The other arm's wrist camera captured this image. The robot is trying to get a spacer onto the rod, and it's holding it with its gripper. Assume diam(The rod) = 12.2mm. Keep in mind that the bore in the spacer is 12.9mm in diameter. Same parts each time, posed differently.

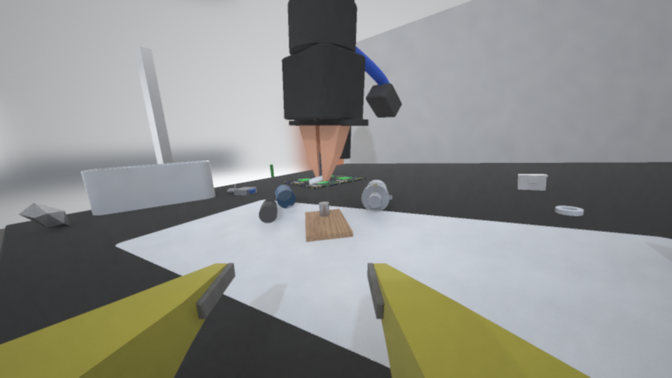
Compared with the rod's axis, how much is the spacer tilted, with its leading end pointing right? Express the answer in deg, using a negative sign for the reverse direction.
+13
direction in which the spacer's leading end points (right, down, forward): [0.29, 0.96, -0.03]
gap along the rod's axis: 26 mm

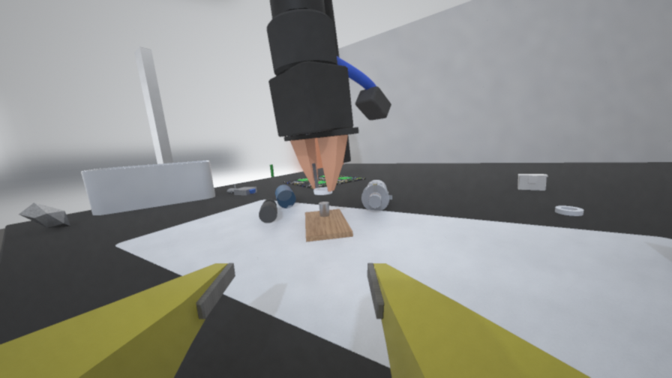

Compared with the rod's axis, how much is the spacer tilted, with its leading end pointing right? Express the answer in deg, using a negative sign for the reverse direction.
0
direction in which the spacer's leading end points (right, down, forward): [0.06, 0.98, 0.18]
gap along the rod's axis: 12 mm

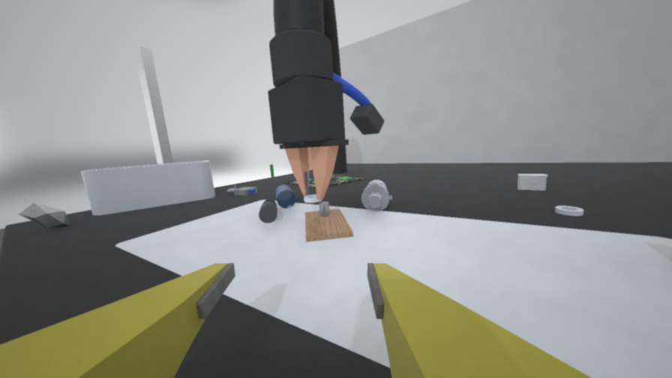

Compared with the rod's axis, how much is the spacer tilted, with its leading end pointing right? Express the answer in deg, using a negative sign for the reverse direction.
0
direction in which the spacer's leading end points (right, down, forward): [0.06, 0.98, 0.19]
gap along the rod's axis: 2 mm

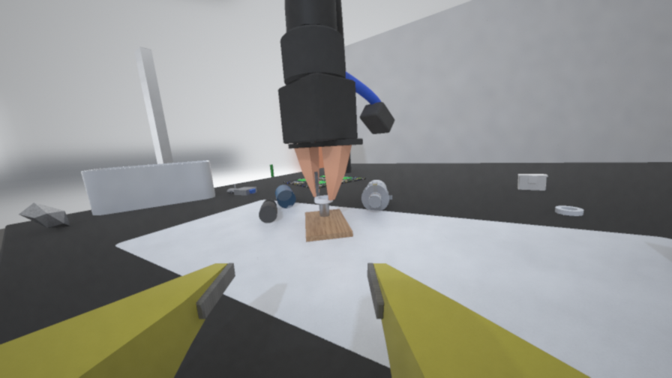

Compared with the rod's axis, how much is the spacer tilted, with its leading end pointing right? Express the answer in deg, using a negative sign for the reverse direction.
0
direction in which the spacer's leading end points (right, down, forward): [0.06, 0.98, 0.19]
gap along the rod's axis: 2 mm

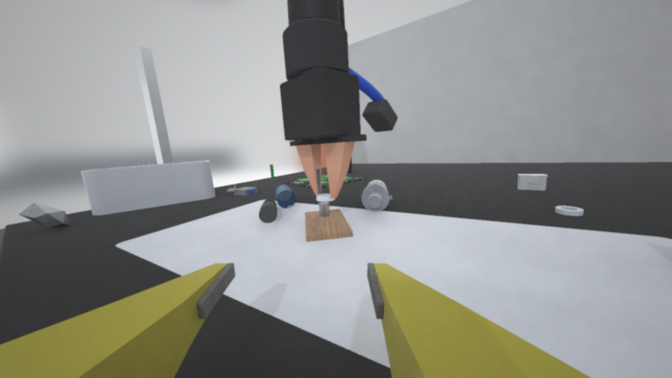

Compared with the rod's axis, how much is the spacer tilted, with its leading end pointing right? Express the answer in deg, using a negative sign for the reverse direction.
-2
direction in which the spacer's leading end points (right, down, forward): [0.03, 0.99, 0.16]
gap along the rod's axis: 5 mm

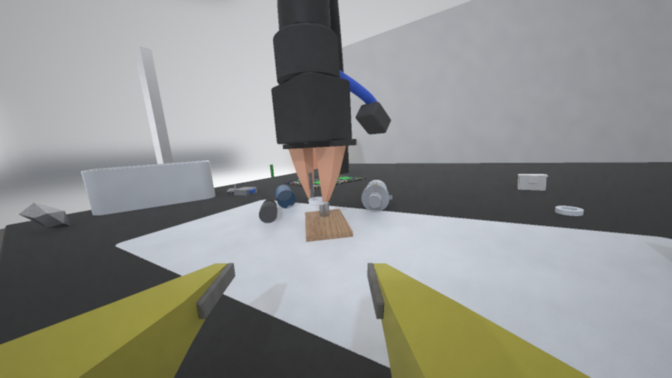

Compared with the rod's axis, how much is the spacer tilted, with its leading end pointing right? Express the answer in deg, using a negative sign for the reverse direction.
0
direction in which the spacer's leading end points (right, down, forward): [0.06, 0.98, 0.19]
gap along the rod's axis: 1 mm

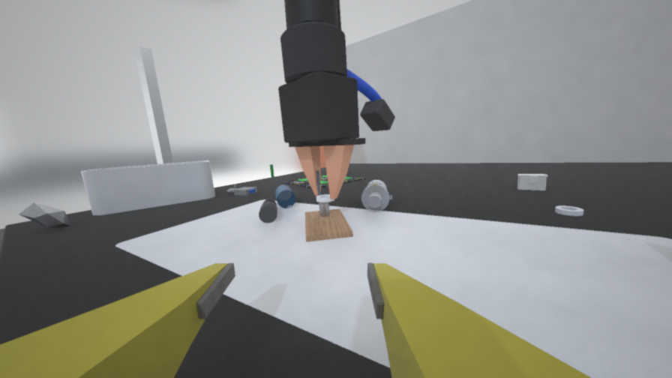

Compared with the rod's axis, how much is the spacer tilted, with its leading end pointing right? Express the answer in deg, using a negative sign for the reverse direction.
-1
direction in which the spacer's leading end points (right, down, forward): [0.05, 0.99, 0.15]
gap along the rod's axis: 3 mm

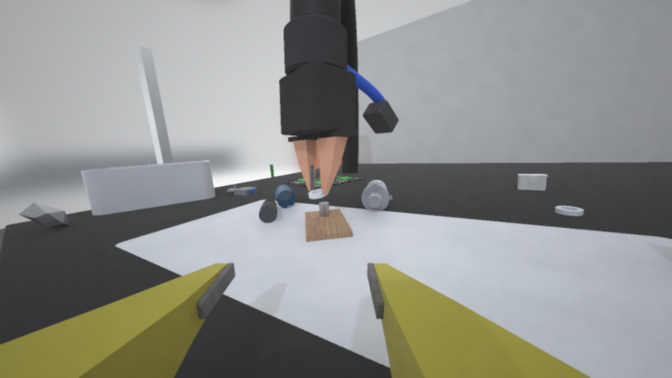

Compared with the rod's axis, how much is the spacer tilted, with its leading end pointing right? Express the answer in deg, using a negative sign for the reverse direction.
+8
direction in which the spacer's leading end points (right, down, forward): [0.19, 0.94, 0.28]
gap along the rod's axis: 10 mm
